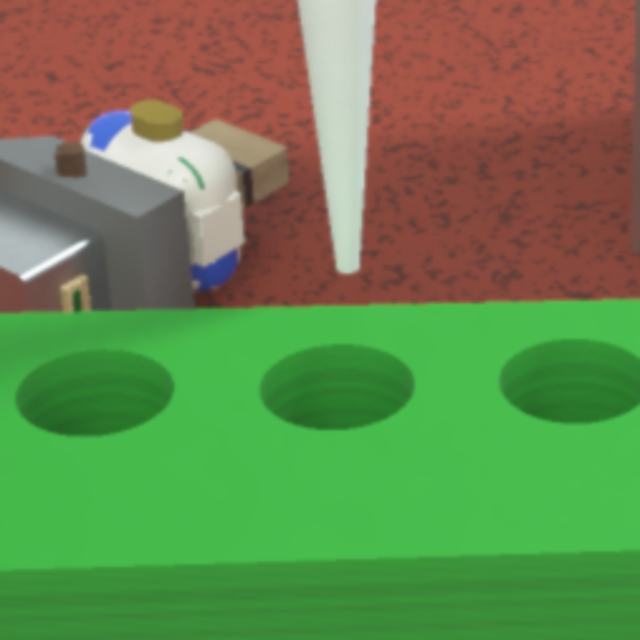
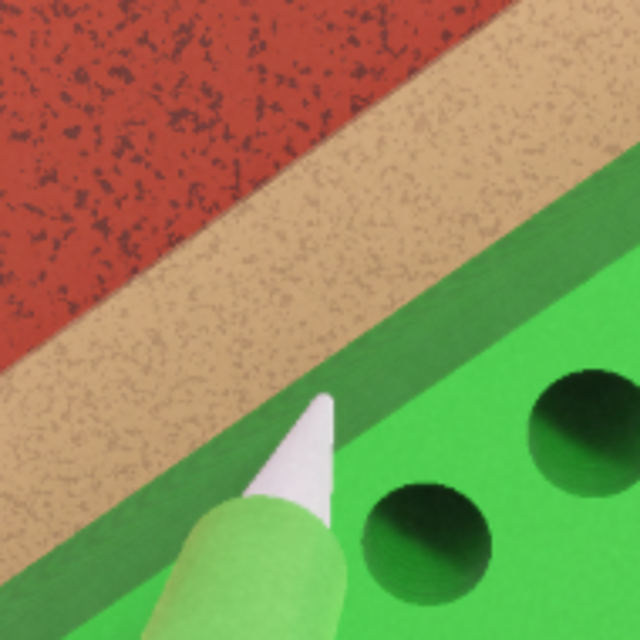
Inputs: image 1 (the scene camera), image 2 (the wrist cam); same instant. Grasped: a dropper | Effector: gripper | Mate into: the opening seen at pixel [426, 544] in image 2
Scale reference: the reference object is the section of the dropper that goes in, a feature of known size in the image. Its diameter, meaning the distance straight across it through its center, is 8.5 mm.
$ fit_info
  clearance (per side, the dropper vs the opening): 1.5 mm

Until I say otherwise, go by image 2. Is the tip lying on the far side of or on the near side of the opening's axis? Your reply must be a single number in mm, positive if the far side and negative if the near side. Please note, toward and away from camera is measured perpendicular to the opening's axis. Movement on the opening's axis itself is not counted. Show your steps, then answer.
Image 2: tip at (323, 403), opening at (426, 544)
Image 1: tip at (347, 267), opening at (337, 386)
Let g be the gap along the axis, d the offset away from image 2's camera, and s the offset to the right in image 2
s ≈ -11.8 mm
In image 2 it looks -9.9 mm out along the axis: 0.35 g + 0.93 d + 0.08 s = -9.9
In image 1 it looks 9.3 mm out along the axis: 0.83 g - 0.32 d - 0.45 s = 9.3
Solving: g = 1.0 mm, d = -10.0 mm
Answer: -10.0
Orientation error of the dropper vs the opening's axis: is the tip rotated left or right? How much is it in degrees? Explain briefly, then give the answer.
Tip at (323, 403)
50 mm back along its center line: (246, 624)
If it were straight, that would be at (237, 624)
The difference has a component of 8.4 px right
At about 15.81 px/mm, that's 8.4 / 15.81 = 0.5 mm
Its rear end leans asin(0.5 / 50) = 1° that way, so its tip points left
Answer: left, 1 degree
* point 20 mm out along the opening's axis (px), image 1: (323, 149)
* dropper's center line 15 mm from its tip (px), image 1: (340, 98)
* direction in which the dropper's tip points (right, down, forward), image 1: [-0.05, 0.82, 0.56]
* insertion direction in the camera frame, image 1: [-0.04, 0.83, 0.56]
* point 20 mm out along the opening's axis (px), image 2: (409, 631)
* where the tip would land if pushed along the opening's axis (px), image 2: (325, 400)
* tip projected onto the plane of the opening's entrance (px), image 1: (348, 277)
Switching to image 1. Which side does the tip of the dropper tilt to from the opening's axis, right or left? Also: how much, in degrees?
left, 1 degree
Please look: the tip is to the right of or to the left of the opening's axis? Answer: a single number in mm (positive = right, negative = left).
+1.3
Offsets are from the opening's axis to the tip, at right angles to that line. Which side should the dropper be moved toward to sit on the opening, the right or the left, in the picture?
left
